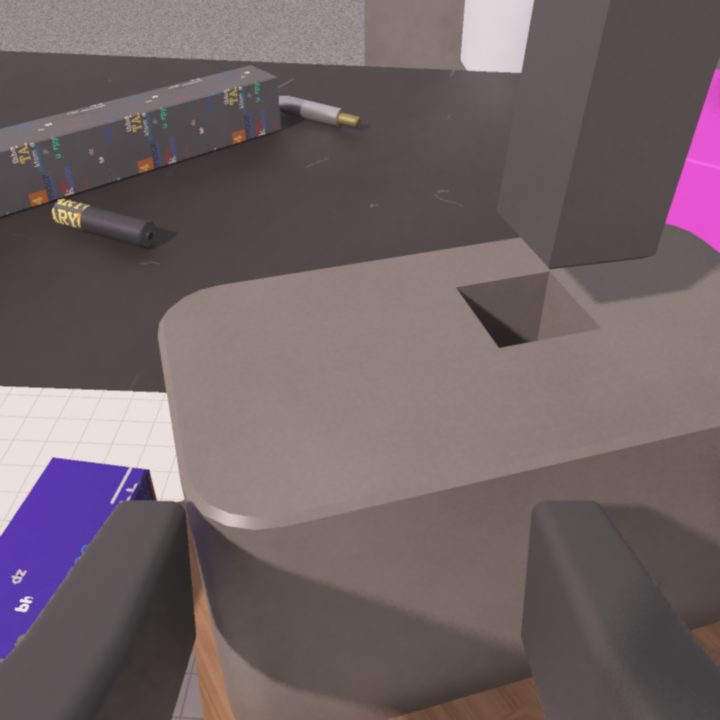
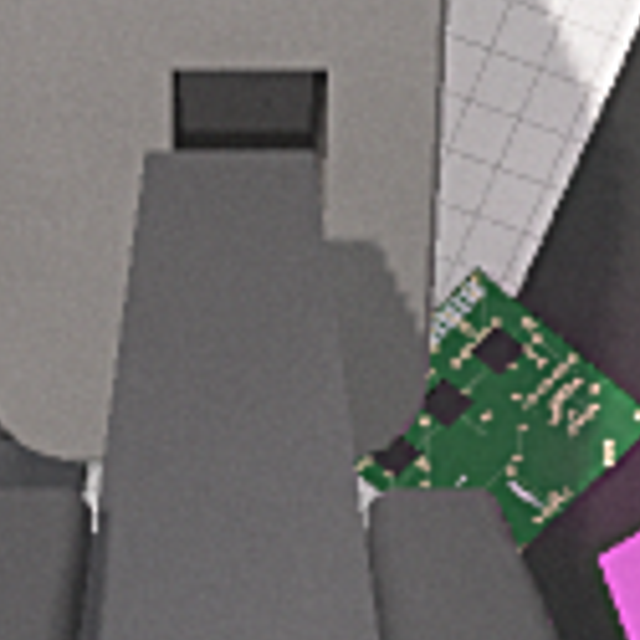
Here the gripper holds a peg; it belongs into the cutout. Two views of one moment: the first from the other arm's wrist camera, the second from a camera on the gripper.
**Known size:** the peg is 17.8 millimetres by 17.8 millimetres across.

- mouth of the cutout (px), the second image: [249, 143]
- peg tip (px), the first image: [571, 238]
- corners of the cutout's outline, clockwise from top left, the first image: [455, 287], [549, 271], [601, 328], [498, 348]
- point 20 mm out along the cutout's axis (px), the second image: [251, 203]
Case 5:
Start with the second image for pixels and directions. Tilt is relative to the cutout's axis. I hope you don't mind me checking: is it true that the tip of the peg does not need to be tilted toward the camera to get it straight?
Yes
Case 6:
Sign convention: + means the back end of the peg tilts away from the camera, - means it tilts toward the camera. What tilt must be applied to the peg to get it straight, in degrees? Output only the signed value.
-3
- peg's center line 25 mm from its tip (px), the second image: [229, 334]
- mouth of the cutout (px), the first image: [525, 307]
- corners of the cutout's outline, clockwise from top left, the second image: [170, 68], [328, 68], [325, 215], [172, 215]
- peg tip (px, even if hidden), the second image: [229, 223]
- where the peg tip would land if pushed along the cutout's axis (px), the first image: [557, 309]
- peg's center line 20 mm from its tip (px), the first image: [602, 112]
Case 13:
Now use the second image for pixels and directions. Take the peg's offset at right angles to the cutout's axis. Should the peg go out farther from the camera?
No
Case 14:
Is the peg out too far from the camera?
Yes
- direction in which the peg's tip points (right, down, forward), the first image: [-0.05, 0.79, 0.61]
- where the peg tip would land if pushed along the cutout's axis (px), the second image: [229, 181]
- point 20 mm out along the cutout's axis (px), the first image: [543, 198]
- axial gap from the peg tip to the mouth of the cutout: 13.5 mm
